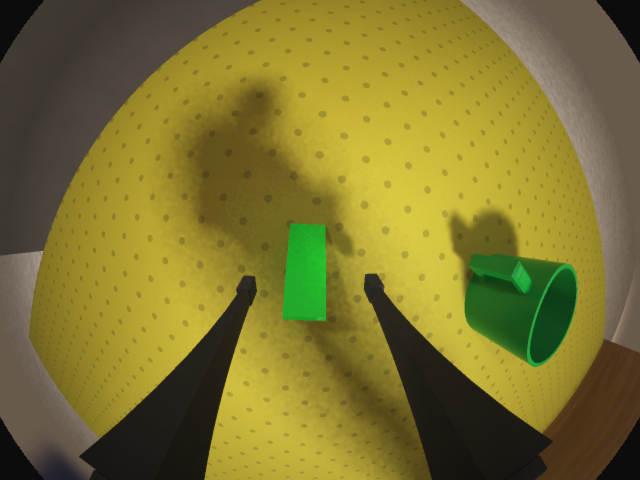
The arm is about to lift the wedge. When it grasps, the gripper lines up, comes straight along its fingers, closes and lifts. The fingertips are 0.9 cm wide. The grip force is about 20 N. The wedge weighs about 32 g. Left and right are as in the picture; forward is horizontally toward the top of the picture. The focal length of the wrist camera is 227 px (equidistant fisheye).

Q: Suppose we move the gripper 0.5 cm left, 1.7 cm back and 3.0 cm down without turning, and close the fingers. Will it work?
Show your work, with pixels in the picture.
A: Open fingertips: (259, 295) and (347, 294)
Their height above the table: 0.7 cm
Way in: clear.
The fingers overlap it by 3.6 cm from their tips.
Width at the pads: 2.6 cm
Once gripped, the pads press on it head-on.
Weight: about 32 g
Center of mass: (305, 277)
The pads can hold that.
Answer: Yes.
